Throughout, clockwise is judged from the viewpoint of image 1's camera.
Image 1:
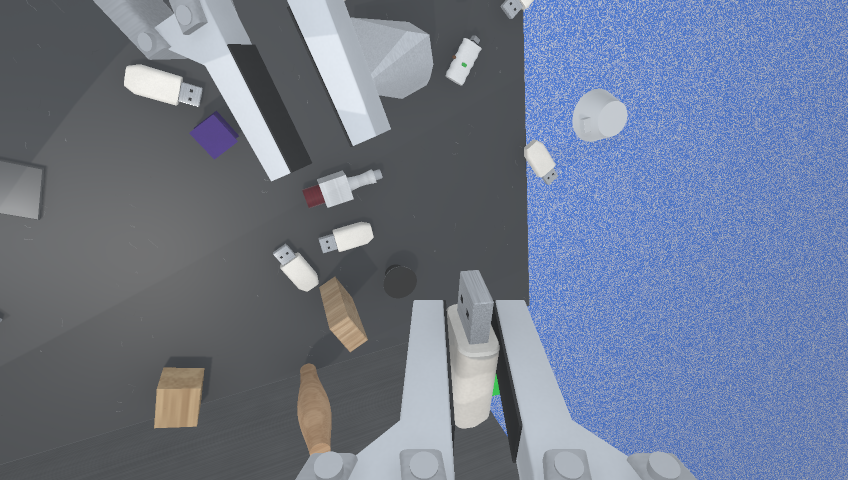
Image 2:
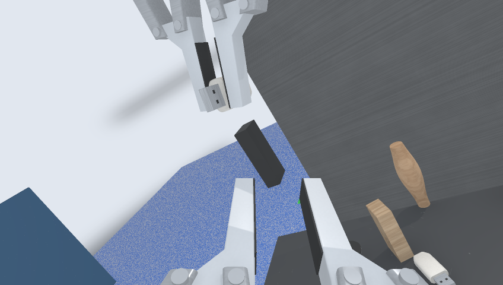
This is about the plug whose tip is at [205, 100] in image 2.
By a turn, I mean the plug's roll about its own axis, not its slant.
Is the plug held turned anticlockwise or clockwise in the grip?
Anticlockwise
